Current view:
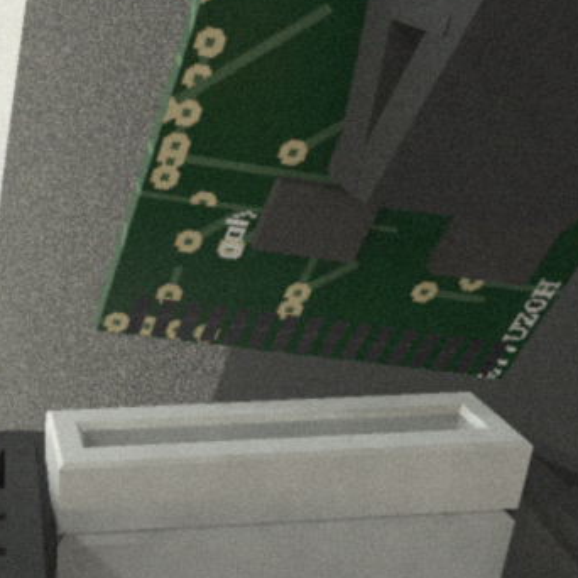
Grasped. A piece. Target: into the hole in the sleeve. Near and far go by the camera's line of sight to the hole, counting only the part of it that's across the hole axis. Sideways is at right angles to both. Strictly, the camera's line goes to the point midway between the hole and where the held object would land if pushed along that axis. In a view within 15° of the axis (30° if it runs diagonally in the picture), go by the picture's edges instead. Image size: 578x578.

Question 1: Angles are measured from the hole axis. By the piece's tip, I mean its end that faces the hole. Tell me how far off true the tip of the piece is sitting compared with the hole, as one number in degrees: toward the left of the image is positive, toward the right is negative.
15°

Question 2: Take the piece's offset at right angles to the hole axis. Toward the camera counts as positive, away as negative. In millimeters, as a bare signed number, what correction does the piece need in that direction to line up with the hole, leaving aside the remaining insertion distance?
-5.5

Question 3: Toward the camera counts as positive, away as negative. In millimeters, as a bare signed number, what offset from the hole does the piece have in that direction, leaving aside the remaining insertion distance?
5.5

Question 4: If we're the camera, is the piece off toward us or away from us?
toward us

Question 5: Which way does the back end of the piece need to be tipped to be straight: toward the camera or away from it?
The back end needs to be tipped away from the camera.

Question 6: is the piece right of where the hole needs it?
yes
